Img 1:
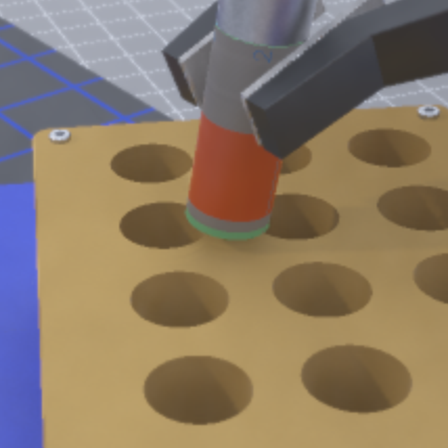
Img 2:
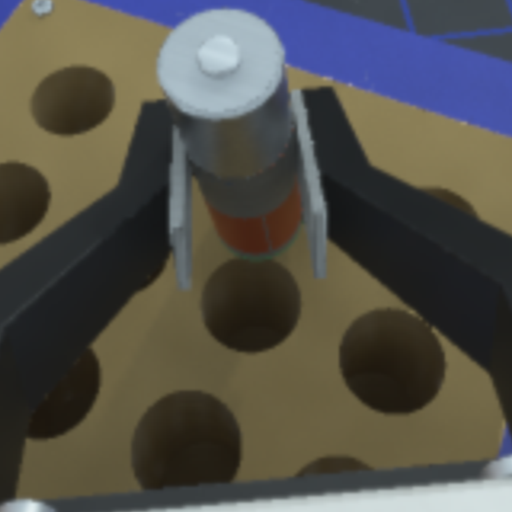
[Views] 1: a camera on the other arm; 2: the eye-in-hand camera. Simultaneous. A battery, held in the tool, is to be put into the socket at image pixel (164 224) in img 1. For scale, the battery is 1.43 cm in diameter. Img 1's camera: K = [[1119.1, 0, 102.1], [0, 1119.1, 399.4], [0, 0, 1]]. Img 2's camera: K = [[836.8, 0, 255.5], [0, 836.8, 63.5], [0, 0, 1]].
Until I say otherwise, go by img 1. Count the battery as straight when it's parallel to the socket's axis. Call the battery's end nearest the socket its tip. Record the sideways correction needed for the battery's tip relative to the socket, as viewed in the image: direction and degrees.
Right, 7°

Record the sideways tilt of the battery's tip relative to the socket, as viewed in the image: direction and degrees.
Left, 7°
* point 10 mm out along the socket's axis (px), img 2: (305, 151)

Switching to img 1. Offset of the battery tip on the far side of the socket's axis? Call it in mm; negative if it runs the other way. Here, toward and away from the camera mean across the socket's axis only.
-3

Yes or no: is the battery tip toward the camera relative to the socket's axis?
yes
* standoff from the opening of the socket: 3 mm

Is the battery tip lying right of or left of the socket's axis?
right

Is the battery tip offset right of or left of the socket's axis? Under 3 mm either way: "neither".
right
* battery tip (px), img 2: (258, 218)
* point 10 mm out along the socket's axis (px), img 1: (164, 173)
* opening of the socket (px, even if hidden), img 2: (304, 182)
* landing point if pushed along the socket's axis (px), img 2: (258, 225)
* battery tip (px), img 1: (226, 219)
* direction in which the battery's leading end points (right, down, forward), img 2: [0.09, 0.51, 0.86]
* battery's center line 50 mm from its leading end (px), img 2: (220, 60)
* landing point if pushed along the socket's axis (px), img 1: (226, 232)

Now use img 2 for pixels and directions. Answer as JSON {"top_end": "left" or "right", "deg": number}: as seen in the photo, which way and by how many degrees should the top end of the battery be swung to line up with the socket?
{"top_end": "right", "deg": 3}
